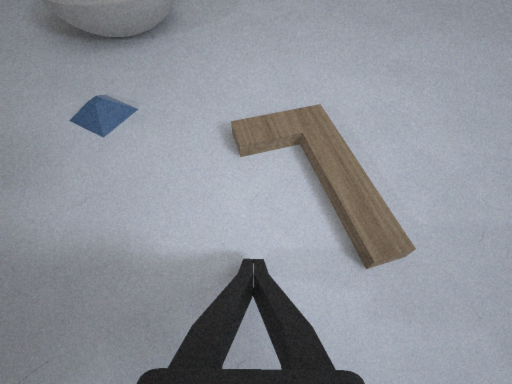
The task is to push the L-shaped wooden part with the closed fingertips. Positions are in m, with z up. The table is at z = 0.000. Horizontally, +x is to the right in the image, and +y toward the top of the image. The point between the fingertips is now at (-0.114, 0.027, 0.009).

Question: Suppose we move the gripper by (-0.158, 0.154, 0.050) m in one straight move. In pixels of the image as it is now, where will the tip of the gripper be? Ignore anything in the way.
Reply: (40, 40)

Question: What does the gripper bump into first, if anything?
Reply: Nothing
